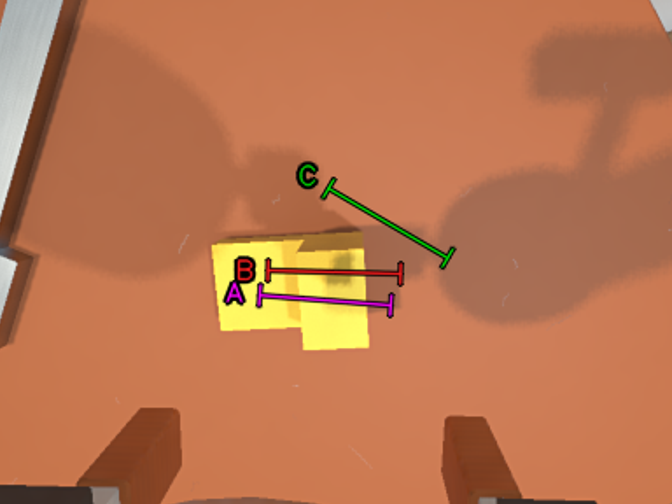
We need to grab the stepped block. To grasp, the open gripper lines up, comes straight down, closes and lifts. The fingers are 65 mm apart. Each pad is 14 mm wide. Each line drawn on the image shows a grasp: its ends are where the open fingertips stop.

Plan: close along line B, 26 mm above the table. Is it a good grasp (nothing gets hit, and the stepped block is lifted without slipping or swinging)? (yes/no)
yes
